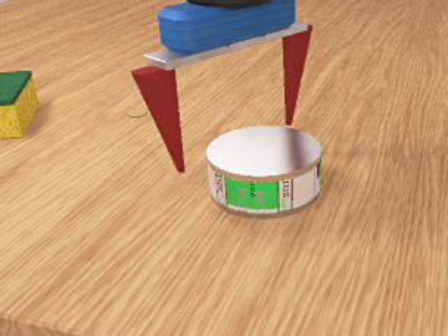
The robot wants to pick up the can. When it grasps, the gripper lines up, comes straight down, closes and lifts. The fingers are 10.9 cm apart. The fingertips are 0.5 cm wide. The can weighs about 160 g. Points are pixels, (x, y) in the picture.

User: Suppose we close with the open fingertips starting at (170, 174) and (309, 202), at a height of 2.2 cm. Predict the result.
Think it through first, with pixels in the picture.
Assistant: Way in: clear.
The fingers overlap it by 1.3 cm from their tips.
They only catch its edge, so the first finger pushes it aside.
Answer: A finger catches its edge, and pushes it aside.
